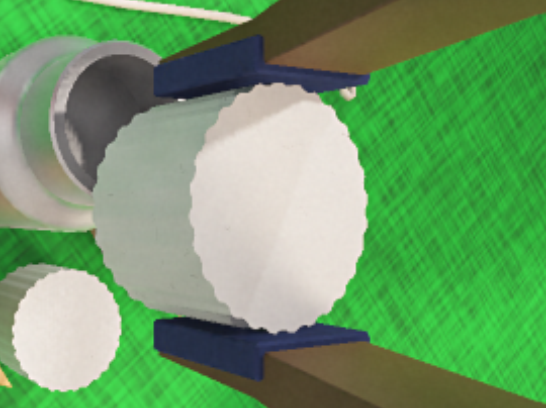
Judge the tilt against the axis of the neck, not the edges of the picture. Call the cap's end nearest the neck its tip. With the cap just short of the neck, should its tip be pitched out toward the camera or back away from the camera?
Back away from the camera
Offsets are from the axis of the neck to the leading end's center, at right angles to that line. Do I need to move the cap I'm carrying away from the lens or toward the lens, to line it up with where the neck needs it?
I need to move it toward the lens.
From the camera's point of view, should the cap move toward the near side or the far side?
Toward the near side.
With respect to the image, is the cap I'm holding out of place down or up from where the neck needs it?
down
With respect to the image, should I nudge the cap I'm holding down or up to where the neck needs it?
up
